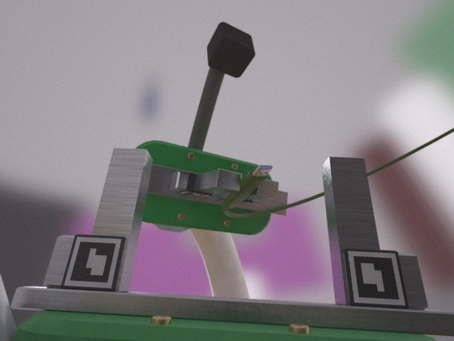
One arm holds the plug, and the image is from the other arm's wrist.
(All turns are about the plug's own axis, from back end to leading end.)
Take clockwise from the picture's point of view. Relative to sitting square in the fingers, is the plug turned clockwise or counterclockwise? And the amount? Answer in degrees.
counterclockwise, 15°
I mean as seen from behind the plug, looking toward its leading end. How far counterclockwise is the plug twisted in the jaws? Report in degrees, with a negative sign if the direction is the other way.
-15
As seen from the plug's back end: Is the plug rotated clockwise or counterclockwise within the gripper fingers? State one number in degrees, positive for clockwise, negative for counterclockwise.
15
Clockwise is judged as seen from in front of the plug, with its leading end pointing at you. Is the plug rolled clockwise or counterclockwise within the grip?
counterclockwise
